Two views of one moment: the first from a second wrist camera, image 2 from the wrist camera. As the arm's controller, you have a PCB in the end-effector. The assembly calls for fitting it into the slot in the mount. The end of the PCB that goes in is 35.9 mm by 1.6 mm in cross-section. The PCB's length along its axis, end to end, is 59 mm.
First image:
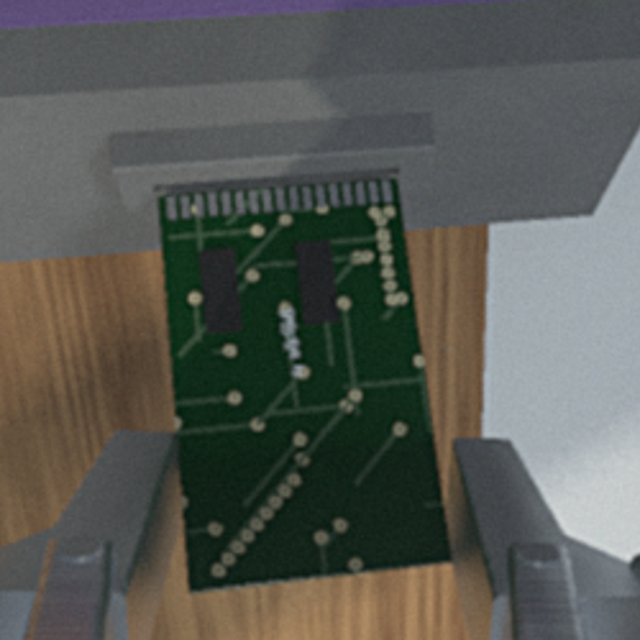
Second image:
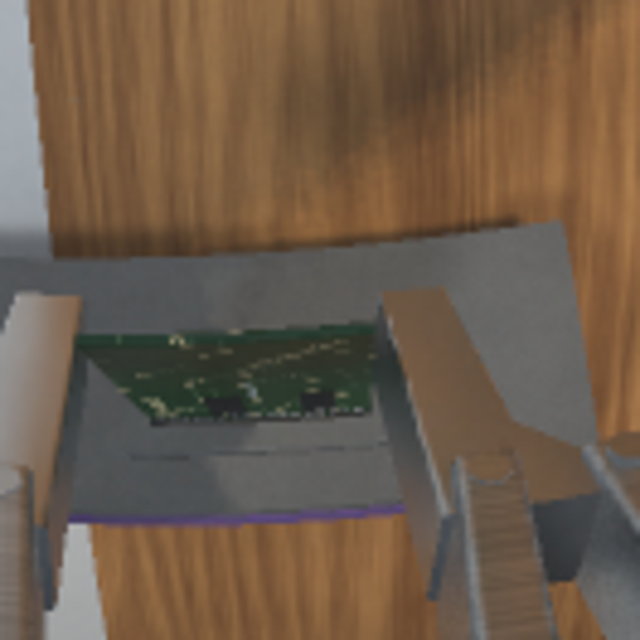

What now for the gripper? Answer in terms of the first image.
It's lined up and straight, so guide it straight in.
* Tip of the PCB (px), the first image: [279, 188]
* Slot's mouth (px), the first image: [278, 180]
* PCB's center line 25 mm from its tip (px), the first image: [296, 344]
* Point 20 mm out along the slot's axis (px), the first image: [291, 303]
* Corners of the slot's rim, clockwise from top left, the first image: [153, 186], [398, 168], [397, 175], [155, 193]
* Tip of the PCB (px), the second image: [260, 413]
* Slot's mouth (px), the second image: [260, 415]
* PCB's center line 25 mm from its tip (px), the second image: [247, 387]
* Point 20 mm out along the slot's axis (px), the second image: [251, 395]
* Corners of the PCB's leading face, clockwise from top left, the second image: [152, 412], [369, 401], [369, 410], [152, 420]
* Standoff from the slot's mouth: 1 mm
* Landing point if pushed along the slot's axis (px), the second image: [260, 414]
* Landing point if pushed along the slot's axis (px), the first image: [278, 181]
